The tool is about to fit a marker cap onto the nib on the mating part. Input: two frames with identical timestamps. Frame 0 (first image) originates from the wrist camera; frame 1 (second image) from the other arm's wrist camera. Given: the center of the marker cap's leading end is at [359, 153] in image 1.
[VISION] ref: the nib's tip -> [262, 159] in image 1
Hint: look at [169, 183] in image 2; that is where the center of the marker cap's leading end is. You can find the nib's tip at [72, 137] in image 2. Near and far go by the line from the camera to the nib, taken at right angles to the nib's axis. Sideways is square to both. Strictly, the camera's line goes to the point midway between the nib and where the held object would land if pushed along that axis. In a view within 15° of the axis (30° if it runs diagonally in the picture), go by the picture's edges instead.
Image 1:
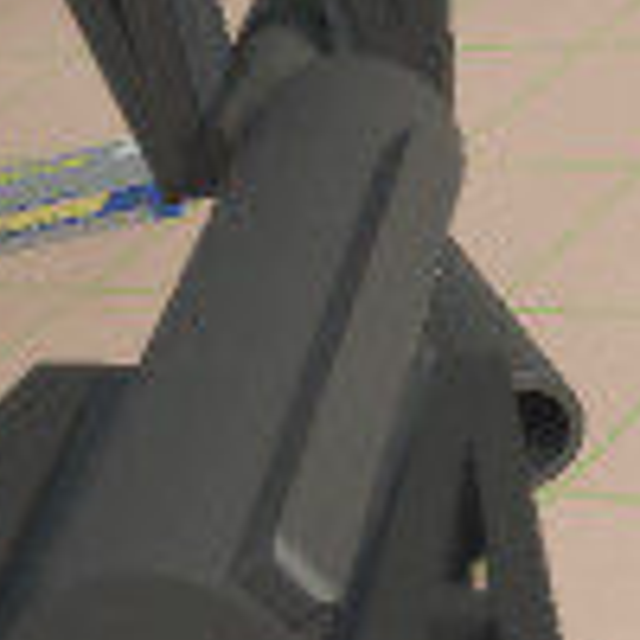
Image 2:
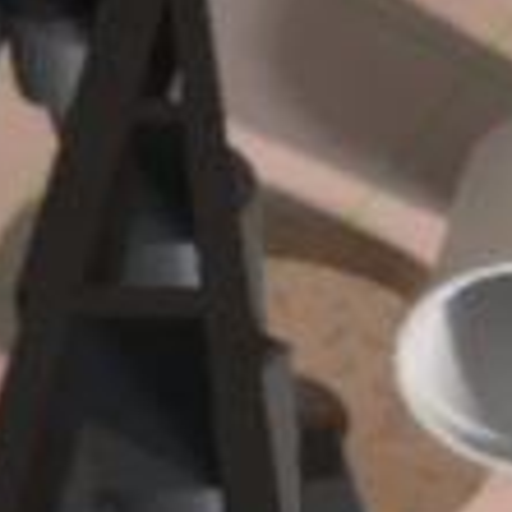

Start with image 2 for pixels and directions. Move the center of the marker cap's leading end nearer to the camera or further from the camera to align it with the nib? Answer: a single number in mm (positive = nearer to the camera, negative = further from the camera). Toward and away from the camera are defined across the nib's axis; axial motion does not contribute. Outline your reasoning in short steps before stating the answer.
Image 2: leading end at [169, 183], nib at [72, 137]
Image 1: leading end at [359, 153], nib at [262, 159]
Let g be the gap along the axis, d the offset away from image 2's camera, and s the offset to the right in image 2
s ≈ 5.9 mm
In image 2 it looks 3.9 mm out along the axis: 0.77 g - 0.63 d + 0.02 s = 3.9
In image 1 it looks -2.3 mm out along the axis: 0.44 g + 0.83 d - 0.34 s = -2.3
Solving: g = 3.2 mm, d = -2.1 mm
Answer: -2.1
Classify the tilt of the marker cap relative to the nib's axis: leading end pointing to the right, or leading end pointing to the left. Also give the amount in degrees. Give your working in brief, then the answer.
Leading end at [169, 183]
30 mm back along its center line: [197, 500]
If it were straight, that would be at [197, 485]
The difference has a component of 1.6 px to the left
At about 13.57 px/mm, that's 1.6 / 13.57 = 0.1 mm
Its tail end leans asin(0.1 / 30) = 0° that way
Answer: 0°
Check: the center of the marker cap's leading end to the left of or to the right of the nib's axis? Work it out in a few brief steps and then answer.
Leading end at [169, 183], nib at [72, 137]
Gap along the axis ≈ 3.2 mm
Pushed straight on, it lands at [165, 146]
Its miss has a component of 92.0 px to the right
Scale that way ≈ 15.49 px/mm
Offset = 92.0 / 15.49 = 5.9 mm
Answer: right
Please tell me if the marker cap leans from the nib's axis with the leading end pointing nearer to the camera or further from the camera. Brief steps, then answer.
Leading end at [169, 183]
30 mm back along its center line: [197, 500]
If it were straight, that would be at [197, 485]
The difference has a component of 14.5 px nearer to the camera
At about 10.3 px/mm, that's 14.5 / 10.3 = 1.4 mm
Its tail end leans asin(1.4 / 30) = 3° that way, so its leading end points further from the camera
Answer: further
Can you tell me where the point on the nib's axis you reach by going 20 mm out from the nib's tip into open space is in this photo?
[99, 352]
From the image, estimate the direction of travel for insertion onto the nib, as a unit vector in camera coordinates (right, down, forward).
[0.02, -0.79, -0.61]
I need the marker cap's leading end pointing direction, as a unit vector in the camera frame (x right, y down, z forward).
[0.01, -0.82, -0.57]
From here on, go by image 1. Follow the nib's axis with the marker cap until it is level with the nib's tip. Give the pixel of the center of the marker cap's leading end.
[367, 129]
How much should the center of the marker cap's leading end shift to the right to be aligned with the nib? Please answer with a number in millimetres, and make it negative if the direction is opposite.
-4.9
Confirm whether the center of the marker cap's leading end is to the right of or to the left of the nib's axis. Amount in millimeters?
right, 4.9 mm
